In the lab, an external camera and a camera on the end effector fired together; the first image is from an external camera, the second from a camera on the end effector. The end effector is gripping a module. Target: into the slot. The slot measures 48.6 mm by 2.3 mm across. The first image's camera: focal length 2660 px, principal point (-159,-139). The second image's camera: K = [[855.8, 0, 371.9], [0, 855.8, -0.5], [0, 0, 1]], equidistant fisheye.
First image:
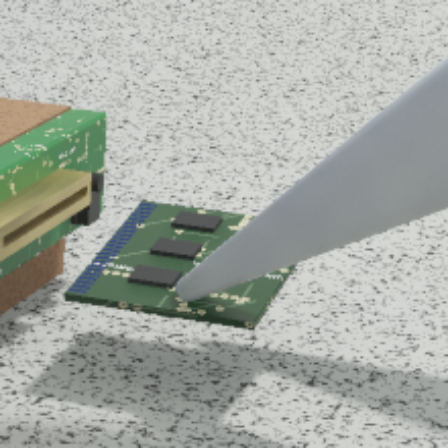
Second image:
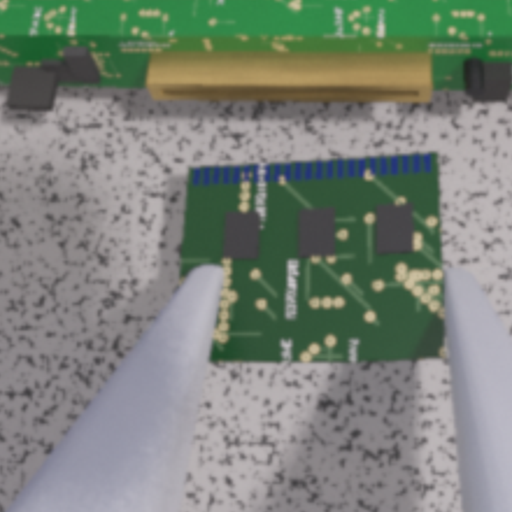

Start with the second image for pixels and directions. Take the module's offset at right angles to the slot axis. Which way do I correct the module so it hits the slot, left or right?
left
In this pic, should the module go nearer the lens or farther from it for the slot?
Nearer
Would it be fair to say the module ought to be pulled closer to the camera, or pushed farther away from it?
pulled
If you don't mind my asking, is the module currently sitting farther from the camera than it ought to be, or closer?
farther
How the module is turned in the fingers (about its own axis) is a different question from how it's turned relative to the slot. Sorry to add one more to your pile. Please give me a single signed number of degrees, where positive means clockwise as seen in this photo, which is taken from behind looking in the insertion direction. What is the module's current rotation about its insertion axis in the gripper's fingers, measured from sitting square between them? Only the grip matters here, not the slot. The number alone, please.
-10
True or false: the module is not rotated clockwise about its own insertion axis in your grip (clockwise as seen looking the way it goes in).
True
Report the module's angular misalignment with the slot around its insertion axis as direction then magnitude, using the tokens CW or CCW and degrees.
CCW 10
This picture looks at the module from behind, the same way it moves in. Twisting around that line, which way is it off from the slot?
Counterclockwise.
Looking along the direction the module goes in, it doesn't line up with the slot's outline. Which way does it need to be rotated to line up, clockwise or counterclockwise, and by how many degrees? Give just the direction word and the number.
clockwise 10
